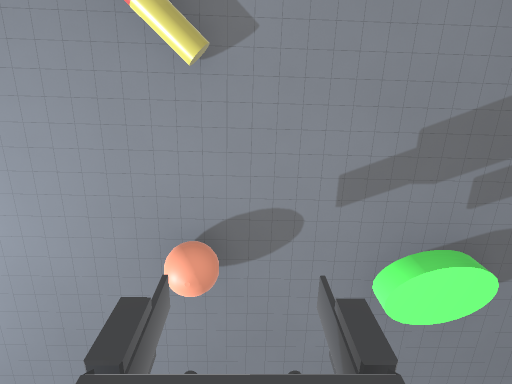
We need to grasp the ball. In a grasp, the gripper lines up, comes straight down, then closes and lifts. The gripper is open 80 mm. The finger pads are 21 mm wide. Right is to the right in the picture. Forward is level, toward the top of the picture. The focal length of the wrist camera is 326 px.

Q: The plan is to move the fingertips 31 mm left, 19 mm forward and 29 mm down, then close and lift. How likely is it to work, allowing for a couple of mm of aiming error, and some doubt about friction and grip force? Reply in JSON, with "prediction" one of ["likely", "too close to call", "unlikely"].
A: {"prediction": "unlikely"}

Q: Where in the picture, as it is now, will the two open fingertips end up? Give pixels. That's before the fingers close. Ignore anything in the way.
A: (125, 235) and (258, 237)

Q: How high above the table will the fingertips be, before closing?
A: 22 mm
